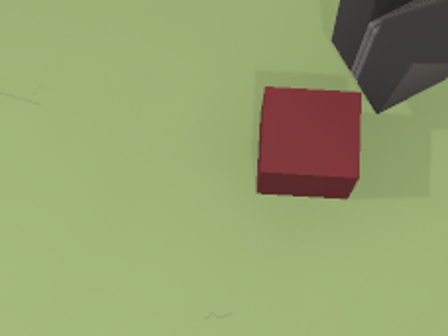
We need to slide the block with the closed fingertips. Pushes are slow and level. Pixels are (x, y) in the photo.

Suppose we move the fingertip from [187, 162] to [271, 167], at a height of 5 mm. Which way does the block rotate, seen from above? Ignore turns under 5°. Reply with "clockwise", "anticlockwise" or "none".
anticlockwise
